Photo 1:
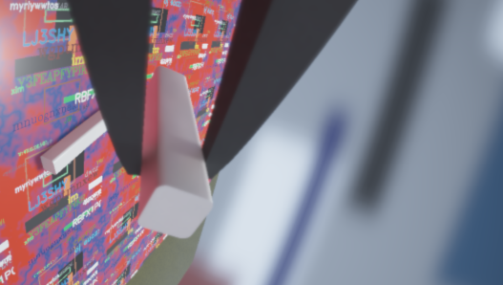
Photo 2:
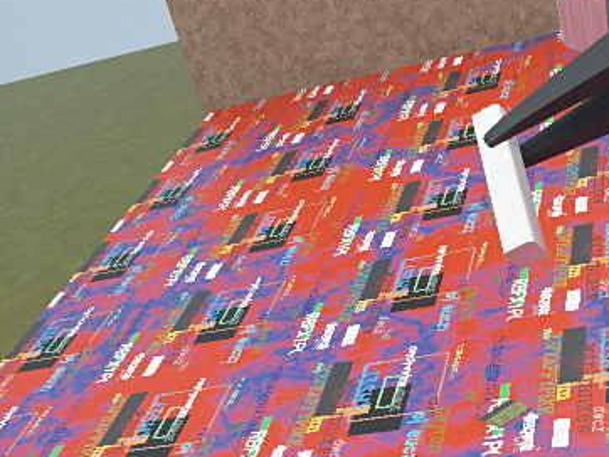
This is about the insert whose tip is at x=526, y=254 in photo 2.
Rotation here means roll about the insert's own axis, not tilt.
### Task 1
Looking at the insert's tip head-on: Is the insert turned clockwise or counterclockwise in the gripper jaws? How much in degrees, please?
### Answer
counterclockwise, 20°
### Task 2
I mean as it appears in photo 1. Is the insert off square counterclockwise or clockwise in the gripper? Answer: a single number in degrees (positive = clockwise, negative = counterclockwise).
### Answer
20
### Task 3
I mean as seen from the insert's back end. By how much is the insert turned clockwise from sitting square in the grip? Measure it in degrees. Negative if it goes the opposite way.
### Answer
20
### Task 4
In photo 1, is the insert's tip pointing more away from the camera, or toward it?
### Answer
away
